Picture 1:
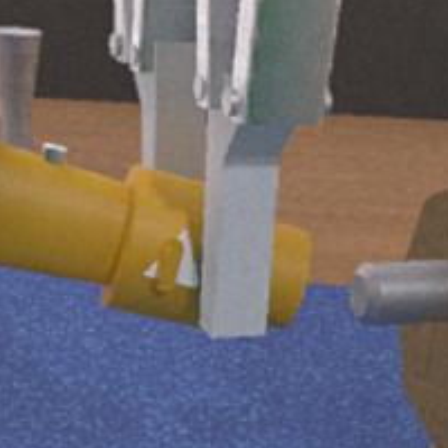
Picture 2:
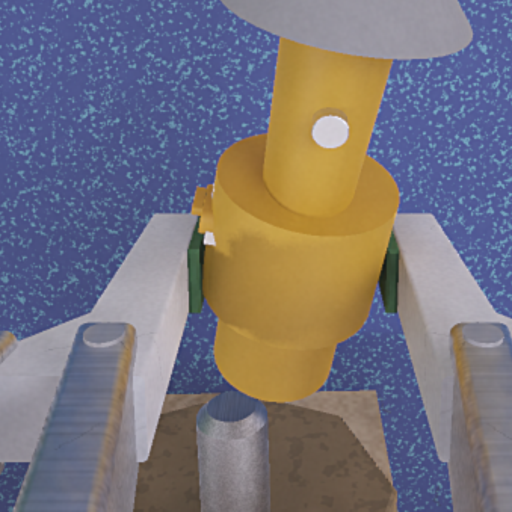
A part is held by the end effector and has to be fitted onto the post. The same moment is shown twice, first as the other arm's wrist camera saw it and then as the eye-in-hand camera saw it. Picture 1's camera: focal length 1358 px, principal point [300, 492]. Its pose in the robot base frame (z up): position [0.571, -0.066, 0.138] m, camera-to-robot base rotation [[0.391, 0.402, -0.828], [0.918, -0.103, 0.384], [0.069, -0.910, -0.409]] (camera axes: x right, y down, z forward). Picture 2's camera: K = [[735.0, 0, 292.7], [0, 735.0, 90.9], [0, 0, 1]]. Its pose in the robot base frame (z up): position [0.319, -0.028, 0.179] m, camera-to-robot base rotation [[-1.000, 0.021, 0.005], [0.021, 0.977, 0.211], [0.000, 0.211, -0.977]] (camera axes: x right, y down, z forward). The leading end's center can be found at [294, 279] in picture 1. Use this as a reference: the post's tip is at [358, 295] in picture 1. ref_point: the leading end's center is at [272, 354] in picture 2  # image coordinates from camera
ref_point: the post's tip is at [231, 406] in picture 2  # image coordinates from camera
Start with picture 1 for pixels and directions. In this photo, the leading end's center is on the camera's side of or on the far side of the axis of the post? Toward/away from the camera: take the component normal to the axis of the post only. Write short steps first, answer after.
Picture 1: leading end at [294, 279], post at [358, 295]
Picture 2: leading end at [272, 354], post at [231, 406]
Let g be the gap along the axis, d the offset away from picture 1's camera, and s the offset downward in picture 1
s ≈ -3.8 mm
In picture 1 it looks 12.9 mm out along the axis: 0.9 g + 0.43 d = 12.9
In picture 2 it looks 7.5 mm across the axis (right is positive): 0.98 d - 0.19 s = 7.5
Solving: g = 11.0 mm, d = 6.9 mm
Final answer: far side
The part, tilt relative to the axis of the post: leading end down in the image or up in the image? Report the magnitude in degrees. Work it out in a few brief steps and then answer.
Leading end at [294, 279]
50 mm back along its center line: [51, 219]
If it were straight, that would be at [51, 291]
The difference has a component of 73.1 px up in the image
At about 5.32 px/mm, that's 73.1 / 5.32 = 13.7 mm
Its tail end leans asin(13.7 / 50) = 16° that way, so its leading end points down in the image
Final answer: 16 degrees down
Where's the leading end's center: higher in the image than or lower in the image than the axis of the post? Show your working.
Leading end at [294, 279], post at [358, 295]
Gap along the axis ≈ 11.0 mm
Pushed straight on, it lands at [343, 277]
Its miss has a component of 18.8 px up in the image
Scale that way ≈ 4.94 px/mm
Offset = 18.8 / 4.94 = 3.8 mm
Final answer: higher
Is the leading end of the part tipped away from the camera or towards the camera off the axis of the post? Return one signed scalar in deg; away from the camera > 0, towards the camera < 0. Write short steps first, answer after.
If it were straight, the part would be seen about 67° from end-on
It's seen about 74° from end-on
Its tail end leans 74 - 67 = 7° away from the camera, so its leading end points towards the camera
Final answer: -7
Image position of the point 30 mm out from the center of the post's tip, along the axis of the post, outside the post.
[218, 302]
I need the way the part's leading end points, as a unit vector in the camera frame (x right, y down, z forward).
[0.93, 0.19, 0.31]
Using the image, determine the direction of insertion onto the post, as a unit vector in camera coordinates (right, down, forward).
[0.92, -0.10, 0.38]
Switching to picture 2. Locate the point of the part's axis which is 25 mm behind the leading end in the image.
[296, 239]
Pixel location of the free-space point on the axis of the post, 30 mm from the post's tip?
[224, 250]
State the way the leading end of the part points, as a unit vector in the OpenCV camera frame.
[-0.16, 0.89, 0.43]
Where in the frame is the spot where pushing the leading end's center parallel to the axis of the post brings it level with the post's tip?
[274, 411]
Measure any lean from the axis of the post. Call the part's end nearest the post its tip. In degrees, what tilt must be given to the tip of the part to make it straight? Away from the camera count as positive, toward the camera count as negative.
-14°
